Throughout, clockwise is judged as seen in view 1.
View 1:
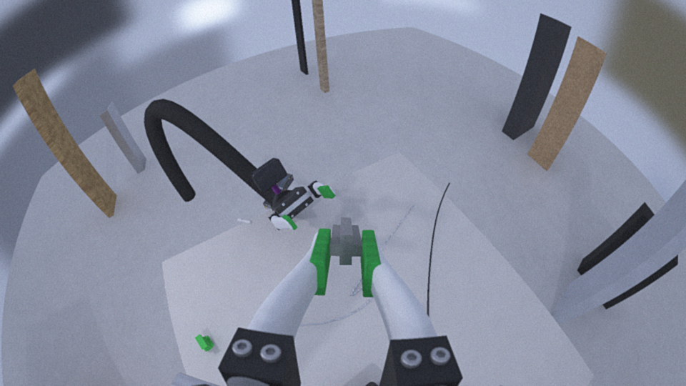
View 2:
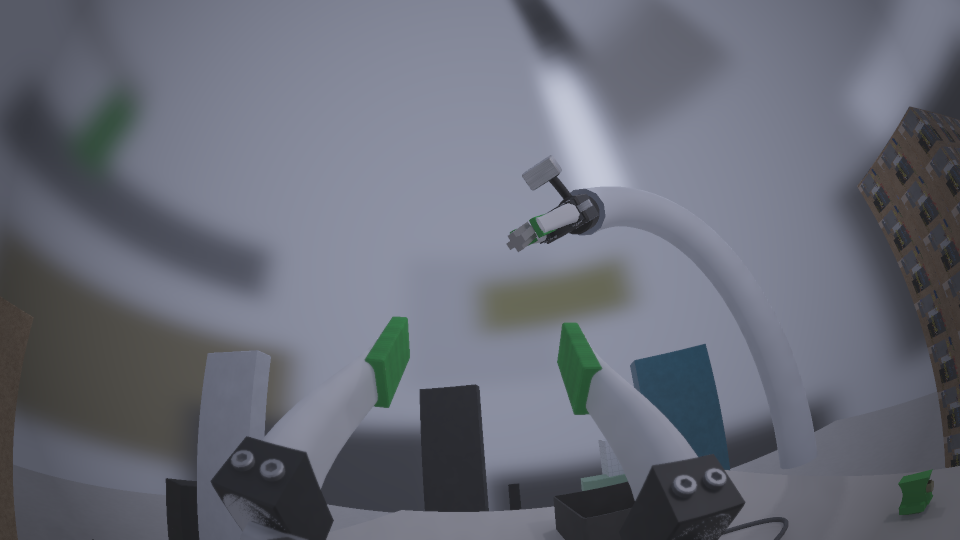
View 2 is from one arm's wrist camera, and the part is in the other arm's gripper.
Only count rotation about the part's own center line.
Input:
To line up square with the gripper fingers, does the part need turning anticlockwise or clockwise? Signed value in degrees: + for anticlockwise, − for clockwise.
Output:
0
